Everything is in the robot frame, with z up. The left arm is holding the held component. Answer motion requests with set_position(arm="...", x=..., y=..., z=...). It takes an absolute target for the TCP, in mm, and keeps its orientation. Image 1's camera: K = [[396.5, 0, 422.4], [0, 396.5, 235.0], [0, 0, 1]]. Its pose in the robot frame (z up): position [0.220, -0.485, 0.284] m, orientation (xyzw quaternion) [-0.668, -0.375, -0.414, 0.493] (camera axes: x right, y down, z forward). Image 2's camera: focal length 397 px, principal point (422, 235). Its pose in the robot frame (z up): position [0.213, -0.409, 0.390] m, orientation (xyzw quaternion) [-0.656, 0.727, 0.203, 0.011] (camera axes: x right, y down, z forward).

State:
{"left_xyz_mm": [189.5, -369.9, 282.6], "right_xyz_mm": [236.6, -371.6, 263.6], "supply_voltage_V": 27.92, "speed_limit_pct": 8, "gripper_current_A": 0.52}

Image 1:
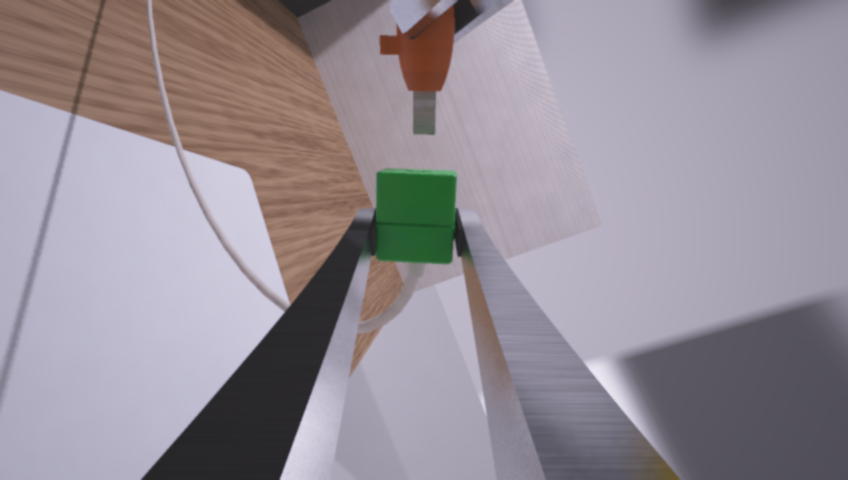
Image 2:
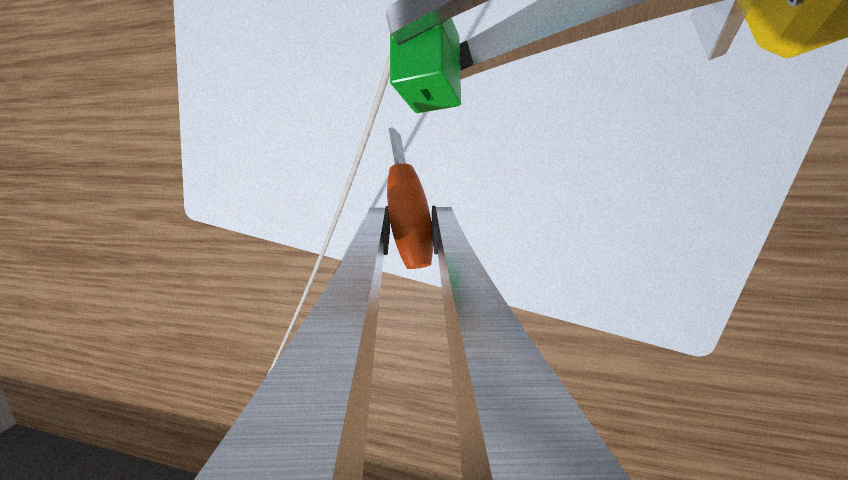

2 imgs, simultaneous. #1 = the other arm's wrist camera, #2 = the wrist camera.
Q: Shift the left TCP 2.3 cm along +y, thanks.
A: set_position(arm="left", x=189.5, y=-346.9, z=282.6)
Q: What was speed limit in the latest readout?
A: 8%
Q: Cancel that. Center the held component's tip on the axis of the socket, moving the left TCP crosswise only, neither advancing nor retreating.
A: set_position(arm="left", x=189.4, y=-380.3, z=282.3)
